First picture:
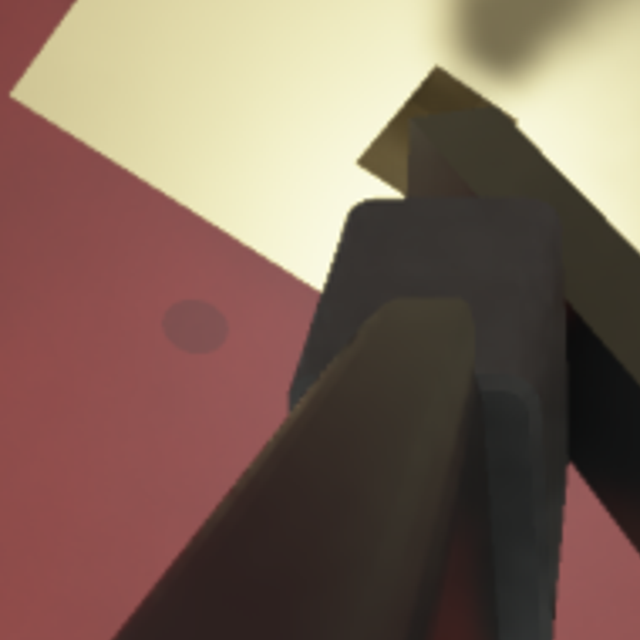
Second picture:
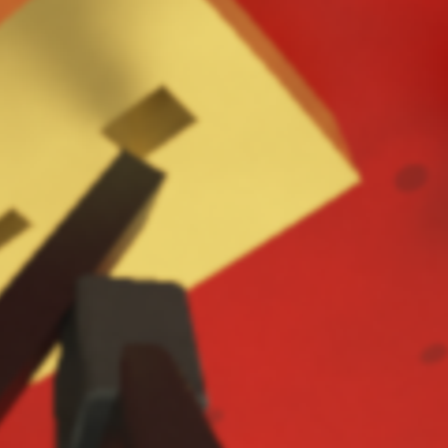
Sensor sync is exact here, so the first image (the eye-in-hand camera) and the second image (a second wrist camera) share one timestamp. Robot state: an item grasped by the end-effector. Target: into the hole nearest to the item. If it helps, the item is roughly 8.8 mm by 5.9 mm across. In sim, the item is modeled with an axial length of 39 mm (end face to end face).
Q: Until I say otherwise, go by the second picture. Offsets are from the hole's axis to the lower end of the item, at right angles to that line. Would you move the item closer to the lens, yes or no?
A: Yes
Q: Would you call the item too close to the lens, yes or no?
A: No
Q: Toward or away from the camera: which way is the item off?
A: Away from the camera
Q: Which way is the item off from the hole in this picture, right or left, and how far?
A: Left, 3.0 mm
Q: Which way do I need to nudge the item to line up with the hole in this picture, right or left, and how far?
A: Right, 3.0 mm
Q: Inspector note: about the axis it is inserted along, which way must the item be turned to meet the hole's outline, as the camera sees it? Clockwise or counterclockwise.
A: clockwise
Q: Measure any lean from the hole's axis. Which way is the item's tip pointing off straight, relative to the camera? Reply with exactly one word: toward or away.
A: away
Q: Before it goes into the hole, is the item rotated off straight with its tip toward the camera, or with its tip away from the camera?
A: It's rotated with its tip away from the camera.
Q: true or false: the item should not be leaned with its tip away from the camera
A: true
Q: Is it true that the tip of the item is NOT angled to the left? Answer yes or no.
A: yes
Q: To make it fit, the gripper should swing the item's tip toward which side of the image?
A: Left
